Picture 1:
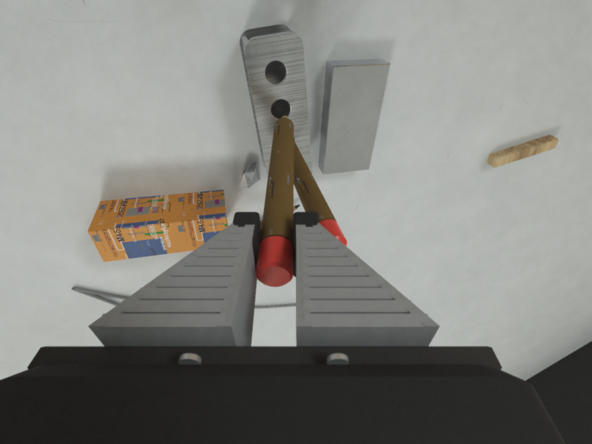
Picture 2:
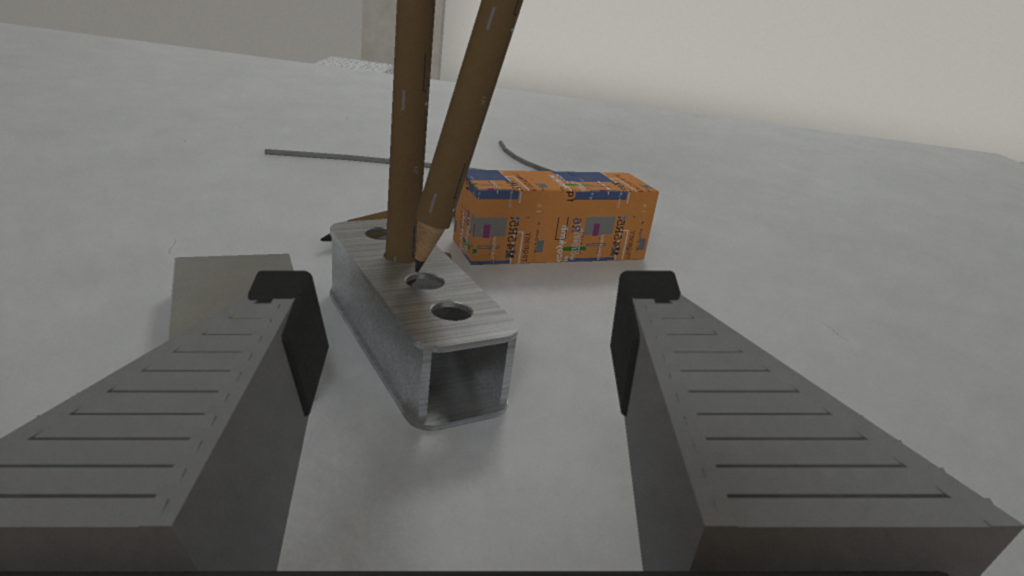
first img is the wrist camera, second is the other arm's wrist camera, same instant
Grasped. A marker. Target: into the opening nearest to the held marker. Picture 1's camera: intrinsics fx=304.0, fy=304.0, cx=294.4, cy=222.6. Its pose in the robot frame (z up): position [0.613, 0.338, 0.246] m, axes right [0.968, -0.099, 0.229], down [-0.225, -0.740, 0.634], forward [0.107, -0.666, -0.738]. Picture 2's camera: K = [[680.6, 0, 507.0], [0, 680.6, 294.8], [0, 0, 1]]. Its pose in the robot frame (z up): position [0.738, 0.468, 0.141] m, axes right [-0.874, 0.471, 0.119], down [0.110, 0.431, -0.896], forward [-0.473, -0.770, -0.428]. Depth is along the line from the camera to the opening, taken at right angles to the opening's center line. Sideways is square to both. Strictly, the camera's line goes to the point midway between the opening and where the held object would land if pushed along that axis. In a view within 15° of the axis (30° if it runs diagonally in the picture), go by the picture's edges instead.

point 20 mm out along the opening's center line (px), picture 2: (428, 230)
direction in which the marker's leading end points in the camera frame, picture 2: [-0.33, 0.89, 0.33]
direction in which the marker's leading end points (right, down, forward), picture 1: [0.00, -0.65, 0.76]
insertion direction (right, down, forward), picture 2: [-0.12, 0.90, 0.43]
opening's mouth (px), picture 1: (280, 109)
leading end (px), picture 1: (284, 115)

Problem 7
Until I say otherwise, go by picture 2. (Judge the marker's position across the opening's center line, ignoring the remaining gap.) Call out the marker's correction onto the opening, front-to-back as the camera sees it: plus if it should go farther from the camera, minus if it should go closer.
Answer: -2.6 mm
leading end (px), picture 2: (416, 271)

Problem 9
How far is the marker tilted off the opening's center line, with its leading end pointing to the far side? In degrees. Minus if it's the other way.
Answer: -4

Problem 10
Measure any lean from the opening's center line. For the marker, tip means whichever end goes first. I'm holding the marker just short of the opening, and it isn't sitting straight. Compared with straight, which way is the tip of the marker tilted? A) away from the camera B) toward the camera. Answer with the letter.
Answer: B
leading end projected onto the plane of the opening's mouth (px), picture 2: (416, 277)
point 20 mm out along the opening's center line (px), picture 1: (286, 120)
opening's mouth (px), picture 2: (424, 280)
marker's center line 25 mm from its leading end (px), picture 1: (284, 130)

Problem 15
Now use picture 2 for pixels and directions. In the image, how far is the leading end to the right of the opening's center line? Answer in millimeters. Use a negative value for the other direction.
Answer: -3.3

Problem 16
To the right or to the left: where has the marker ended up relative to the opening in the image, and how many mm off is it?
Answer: To the left, 3.3 mm
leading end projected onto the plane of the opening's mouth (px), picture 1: (284, 114)

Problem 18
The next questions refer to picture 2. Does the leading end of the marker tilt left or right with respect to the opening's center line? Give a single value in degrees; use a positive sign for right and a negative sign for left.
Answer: -13

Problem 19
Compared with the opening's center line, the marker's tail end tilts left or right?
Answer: right
